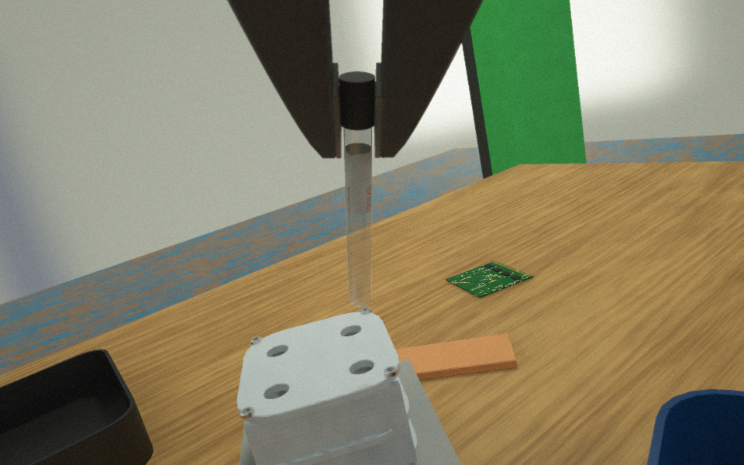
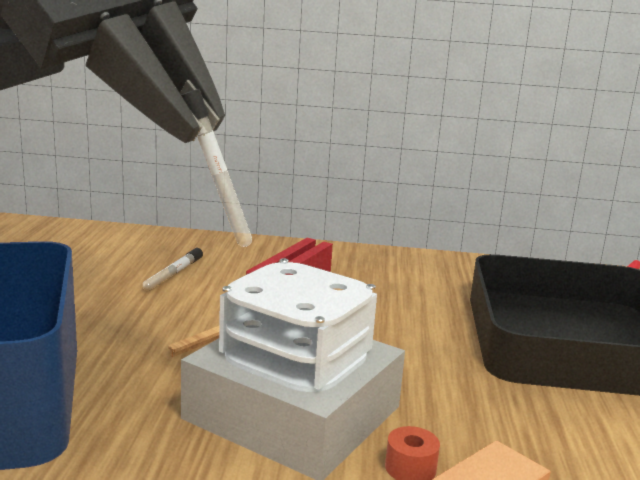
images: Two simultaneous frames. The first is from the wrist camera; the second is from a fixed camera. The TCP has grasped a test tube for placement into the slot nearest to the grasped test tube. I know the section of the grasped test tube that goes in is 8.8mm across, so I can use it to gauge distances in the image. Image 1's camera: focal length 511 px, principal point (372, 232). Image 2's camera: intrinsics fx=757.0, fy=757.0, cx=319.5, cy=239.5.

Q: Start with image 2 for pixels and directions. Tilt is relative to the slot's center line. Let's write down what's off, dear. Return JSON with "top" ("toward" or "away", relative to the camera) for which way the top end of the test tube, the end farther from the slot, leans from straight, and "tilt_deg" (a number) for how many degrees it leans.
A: {"top": "away", "tilt_deg": 5}
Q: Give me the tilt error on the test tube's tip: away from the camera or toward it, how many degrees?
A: Toward the camera, 5°
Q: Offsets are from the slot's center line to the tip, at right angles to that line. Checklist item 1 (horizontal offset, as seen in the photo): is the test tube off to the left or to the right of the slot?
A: Left
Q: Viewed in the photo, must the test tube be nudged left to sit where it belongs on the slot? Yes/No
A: No
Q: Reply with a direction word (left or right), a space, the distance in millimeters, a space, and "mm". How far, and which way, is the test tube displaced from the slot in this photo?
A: left 4.7 mm
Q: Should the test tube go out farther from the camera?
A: Yes
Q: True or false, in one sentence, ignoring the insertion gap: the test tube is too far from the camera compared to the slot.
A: False, it is not too far from the camera.
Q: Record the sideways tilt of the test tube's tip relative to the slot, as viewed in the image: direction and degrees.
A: Right, 21°
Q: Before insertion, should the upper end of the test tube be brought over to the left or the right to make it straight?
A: right
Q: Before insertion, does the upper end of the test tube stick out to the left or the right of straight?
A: left
